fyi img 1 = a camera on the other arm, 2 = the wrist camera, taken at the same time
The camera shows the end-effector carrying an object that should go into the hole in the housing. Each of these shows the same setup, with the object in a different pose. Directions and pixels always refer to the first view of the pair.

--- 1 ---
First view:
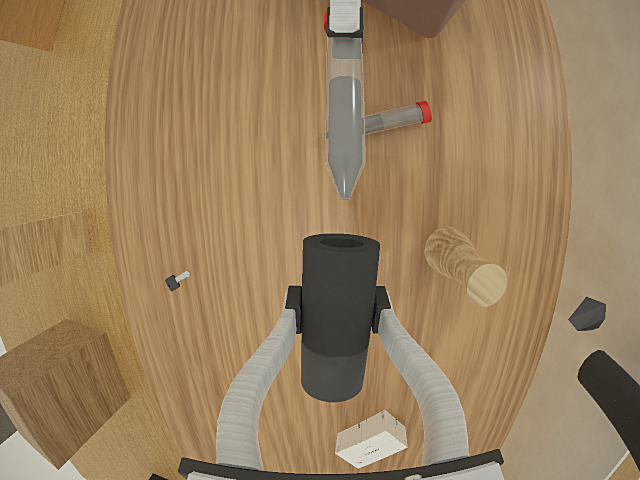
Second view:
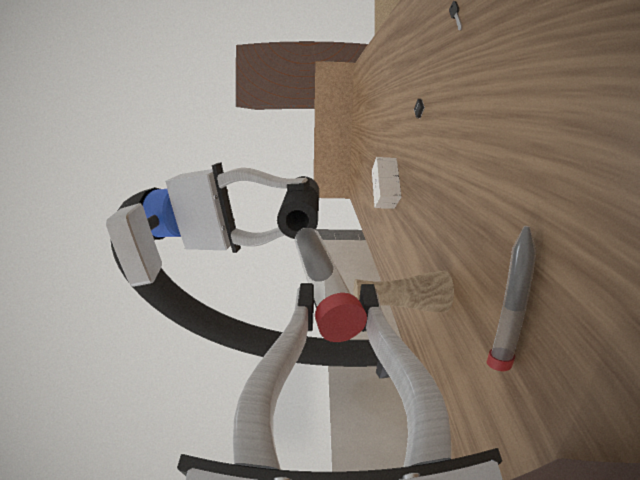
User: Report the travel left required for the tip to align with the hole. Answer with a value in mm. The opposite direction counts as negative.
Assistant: 0.4

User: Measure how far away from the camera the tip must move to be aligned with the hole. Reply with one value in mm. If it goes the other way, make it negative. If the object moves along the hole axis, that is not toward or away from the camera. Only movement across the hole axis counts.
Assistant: -6.6

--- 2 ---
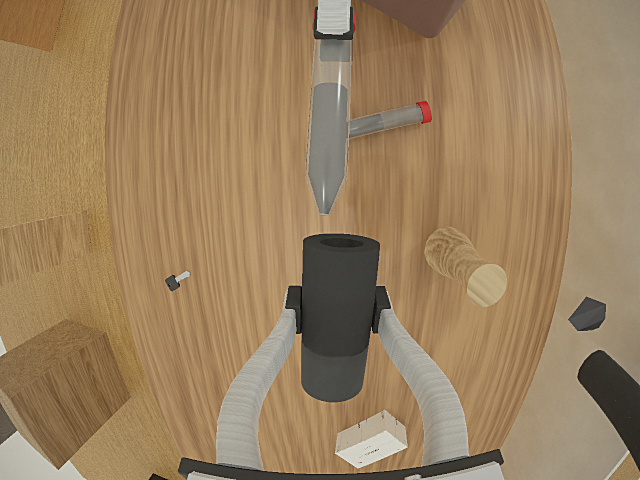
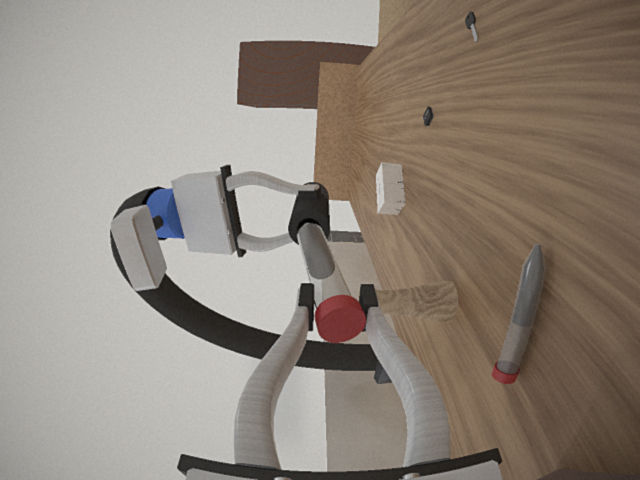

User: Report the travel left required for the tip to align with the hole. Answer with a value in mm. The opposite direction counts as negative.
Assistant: -8.3

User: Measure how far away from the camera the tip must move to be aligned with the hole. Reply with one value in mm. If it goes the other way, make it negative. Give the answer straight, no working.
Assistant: 0.5

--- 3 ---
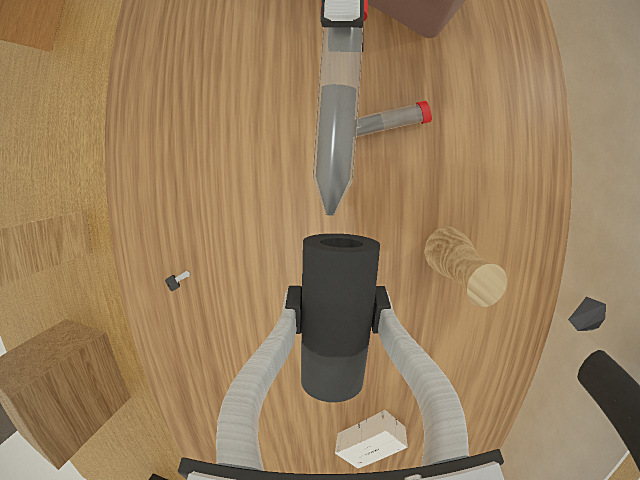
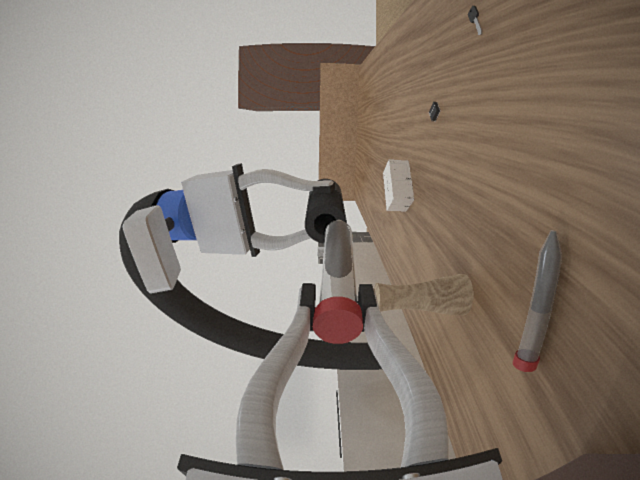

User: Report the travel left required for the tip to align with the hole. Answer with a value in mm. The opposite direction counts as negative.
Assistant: -6.0

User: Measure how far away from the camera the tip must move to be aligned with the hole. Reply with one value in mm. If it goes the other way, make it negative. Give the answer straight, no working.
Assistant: -10.3

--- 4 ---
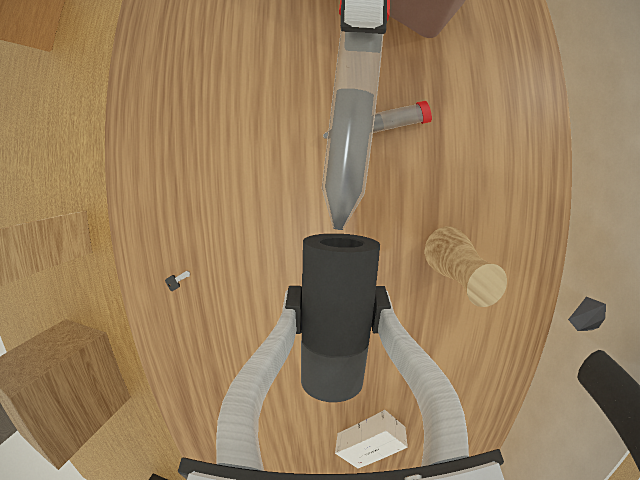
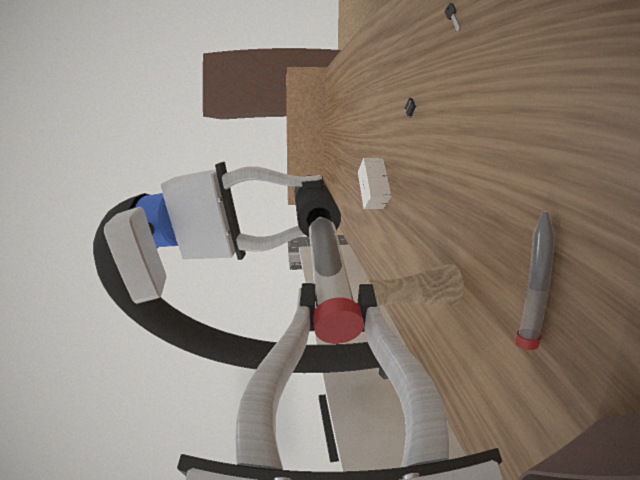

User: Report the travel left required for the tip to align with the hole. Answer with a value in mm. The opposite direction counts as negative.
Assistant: -1.9

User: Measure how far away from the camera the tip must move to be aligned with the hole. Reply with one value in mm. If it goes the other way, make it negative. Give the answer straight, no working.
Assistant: -0.2
